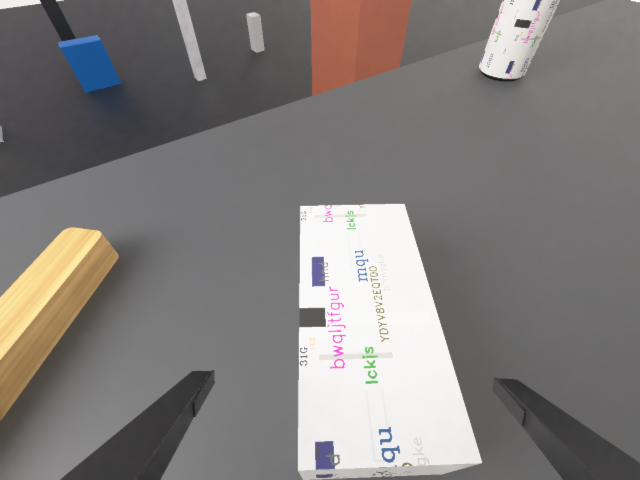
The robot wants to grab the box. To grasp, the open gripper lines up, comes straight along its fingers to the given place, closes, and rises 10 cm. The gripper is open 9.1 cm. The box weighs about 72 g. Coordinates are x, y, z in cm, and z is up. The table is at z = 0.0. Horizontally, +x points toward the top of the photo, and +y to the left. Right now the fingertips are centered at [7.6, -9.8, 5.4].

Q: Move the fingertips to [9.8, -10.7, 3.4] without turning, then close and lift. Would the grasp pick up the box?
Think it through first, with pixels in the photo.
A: Open fingertips: [258, 338] and [474, 343]
Their height above the table: 3.4 cm
Way in: clear.
The fingers overlap it by 1.6 cm from their tips.
Width at the pads: 5.7 cm
Once gripped, the pads press on it head-on.
Weight: about 72 g
Center of mass: [361, 321]
The pads can hold that.
Answer: Yes
